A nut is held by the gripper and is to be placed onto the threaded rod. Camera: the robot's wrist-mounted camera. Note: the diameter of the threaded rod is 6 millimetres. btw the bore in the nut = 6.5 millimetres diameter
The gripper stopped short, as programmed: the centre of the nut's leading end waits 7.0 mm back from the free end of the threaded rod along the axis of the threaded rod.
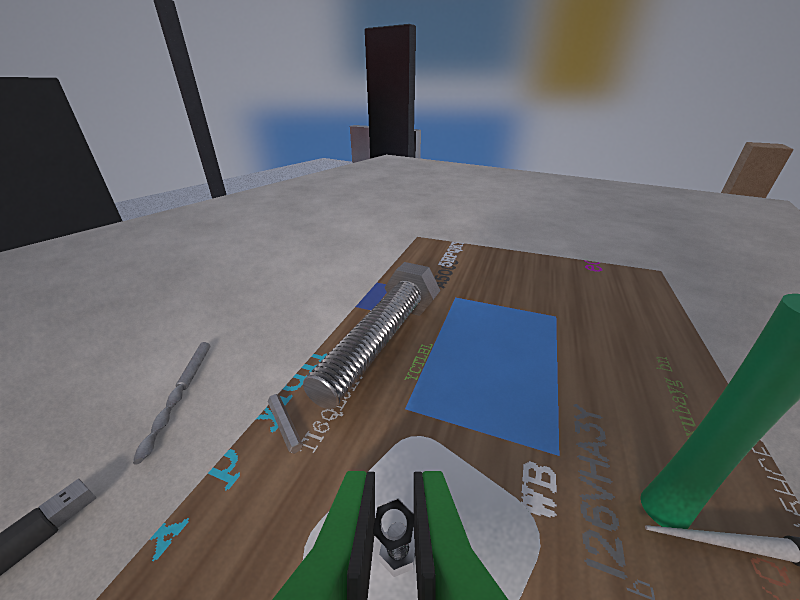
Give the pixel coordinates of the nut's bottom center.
x=394, y=521
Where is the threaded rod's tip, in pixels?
x=397, y=533
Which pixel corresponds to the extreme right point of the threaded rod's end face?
x=408, y=533
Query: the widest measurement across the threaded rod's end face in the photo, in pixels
24
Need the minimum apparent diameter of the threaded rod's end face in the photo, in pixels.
21
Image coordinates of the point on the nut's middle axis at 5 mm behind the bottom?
x=393, y=524
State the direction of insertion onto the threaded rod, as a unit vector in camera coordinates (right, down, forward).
[0.00, 0.84, 0.54]
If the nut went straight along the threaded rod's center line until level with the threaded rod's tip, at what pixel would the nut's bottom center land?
x=394, y=534
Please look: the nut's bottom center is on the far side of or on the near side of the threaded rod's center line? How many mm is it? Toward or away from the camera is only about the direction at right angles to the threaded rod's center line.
0.2 mm to the near side
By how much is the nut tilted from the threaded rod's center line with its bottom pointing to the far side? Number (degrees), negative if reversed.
30
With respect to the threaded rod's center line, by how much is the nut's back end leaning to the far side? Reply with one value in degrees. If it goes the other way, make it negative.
-30
